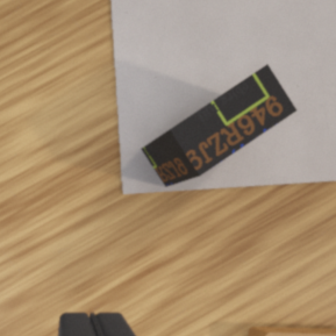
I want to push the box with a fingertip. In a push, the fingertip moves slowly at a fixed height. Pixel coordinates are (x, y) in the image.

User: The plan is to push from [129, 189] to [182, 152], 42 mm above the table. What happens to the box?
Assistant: It slides along with almost no turn.
